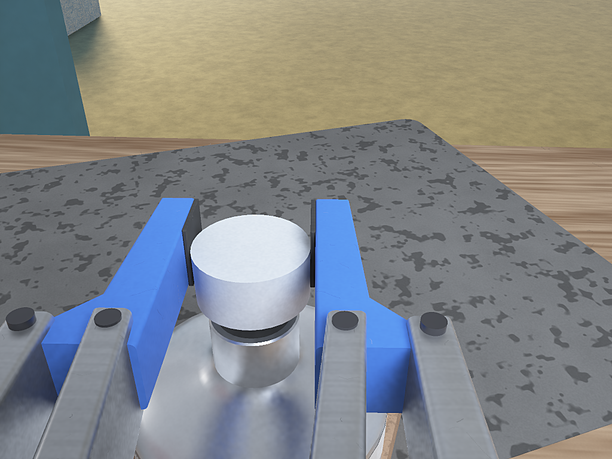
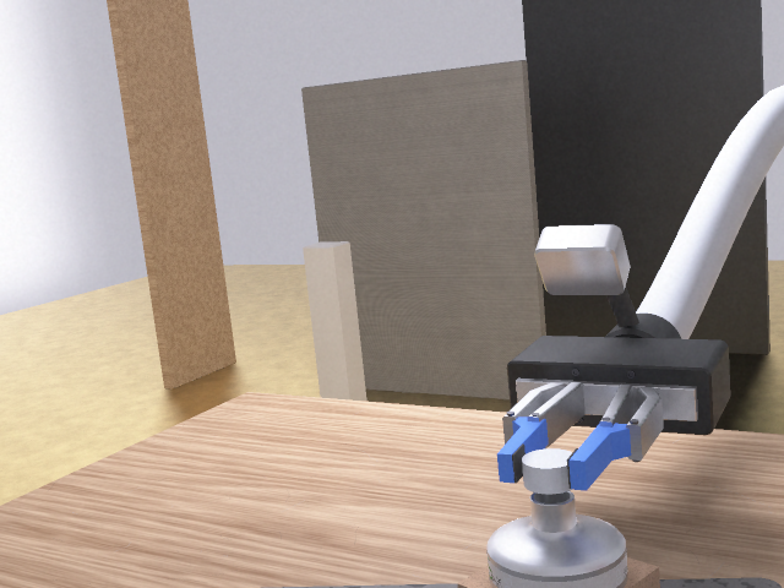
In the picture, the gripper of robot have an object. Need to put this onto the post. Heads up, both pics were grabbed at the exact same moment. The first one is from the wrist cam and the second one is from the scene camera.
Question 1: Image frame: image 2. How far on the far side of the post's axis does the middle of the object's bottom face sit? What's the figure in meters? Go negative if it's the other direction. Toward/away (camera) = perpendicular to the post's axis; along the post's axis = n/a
0.000
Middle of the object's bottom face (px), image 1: (253, 292)
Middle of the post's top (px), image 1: (254, 312)
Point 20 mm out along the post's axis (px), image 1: (250, 248)
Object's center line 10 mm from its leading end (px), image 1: (251, 259)
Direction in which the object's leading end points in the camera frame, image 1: [0.00, 0.84, 0.54]
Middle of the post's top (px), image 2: (552, 496)
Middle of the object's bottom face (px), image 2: (550, 483)
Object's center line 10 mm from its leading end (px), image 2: (549, 465)
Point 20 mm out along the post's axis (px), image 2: (549, 459)
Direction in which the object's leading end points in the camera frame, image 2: [0.10, 0.98, 0.19]
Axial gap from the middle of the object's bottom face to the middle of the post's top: 0.007 m
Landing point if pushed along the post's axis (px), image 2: (551, 496)
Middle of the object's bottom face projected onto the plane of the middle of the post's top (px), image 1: (255, 312)
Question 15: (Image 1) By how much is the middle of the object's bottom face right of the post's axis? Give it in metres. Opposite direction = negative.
0.000
